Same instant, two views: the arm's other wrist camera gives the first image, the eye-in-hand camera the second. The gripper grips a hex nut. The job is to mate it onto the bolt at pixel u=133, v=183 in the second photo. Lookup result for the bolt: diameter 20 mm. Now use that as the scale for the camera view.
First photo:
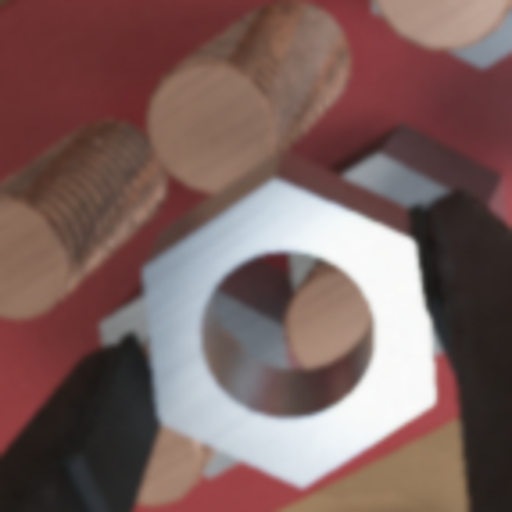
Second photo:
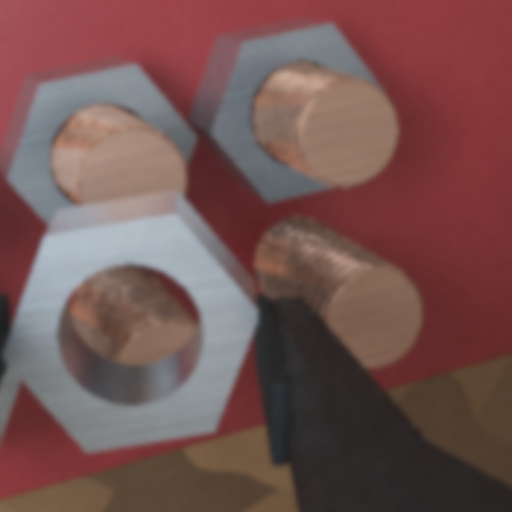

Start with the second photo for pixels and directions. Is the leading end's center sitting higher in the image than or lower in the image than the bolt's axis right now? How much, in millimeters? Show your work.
Leading end at (135, 300), bolt at (133, 183)
Gap along the axis ≈ 20.0 mm
Pushed straight on, it lands at (108, 266)
Its miss has a component of 80.8 px down in the image
Scale that way ≈ 5.8 px/mm
Offset = 80.8 / 5.8 = 13.9 mm
=> 13.9 mm lower
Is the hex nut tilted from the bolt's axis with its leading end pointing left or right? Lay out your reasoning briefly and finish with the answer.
Leading end at (135, 300)
10 mm back along its center line: (132, 320)
If it were straight, that would be at (151, 319)
The difference has a component of 17.9 px left
At about 6.67 px/mm, that's 17.9 / 6.67 = 2.7 mm
Its tail end leans asin(2.7 / 10) = 16° that way, so its leading end points right
=> Right
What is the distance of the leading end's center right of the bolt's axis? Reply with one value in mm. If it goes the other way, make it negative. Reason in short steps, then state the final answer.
Leading end at (135, 300), bolt at (133, 183)
Gap along the axis ≈ 20.0 mm
Pushed straight on, it lands at (108, 266)
Its miss has a component of 26.0 px left
Scale that way ≈ 5.79 px/mm
Offset = 26.0 / 5.79 = 4.5 mm
=> -4.5
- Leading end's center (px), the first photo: (294, 291)
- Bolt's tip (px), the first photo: (349, 332)
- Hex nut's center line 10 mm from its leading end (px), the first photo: (291, 316)
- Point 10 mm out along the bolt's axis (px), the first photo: (330, 363)
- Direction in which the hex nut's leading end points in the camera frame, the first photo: [0.00, -0.16, 0.99]
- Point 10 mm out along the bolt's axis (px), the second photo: (148, 196)
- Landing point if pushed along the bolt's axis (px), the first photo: (335, 234)
